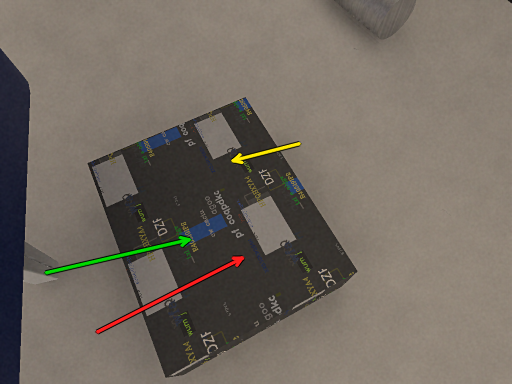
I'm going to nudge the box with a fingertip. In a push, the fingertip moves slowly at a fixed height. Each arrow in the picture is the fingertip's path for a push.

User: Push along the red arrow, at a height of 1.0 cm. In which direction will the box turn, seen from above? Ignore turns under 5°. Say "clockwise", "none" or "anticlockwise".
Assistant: anticlockwise
